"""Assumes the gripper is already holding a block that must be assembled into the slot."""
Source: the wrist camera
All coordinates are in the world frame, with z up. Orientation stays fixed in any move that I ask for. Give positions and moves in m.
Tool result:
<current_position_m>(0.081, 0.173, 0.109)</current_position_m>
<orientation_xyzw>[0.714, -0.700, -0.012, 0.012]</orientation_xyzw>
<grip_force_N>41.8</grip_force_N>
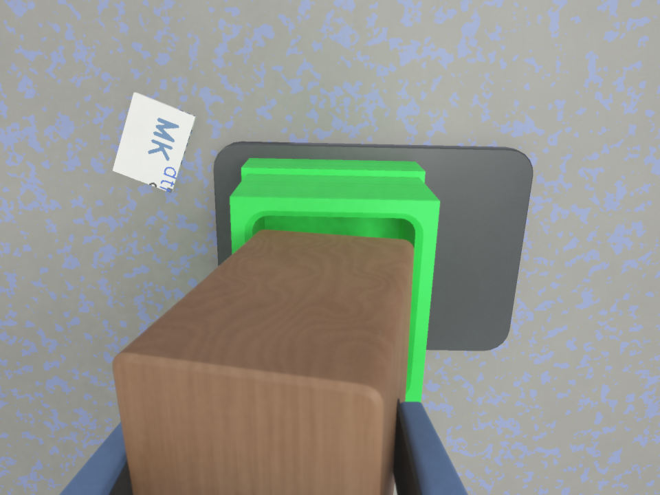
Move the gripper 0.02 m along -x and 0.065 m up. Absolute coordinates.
(0.061, 0.173, 0.174)
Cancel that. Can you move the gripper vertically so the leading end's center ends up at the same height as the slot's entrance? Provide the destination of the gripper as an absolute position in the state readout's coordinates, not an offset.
(0.081, 0.173, 0.101)
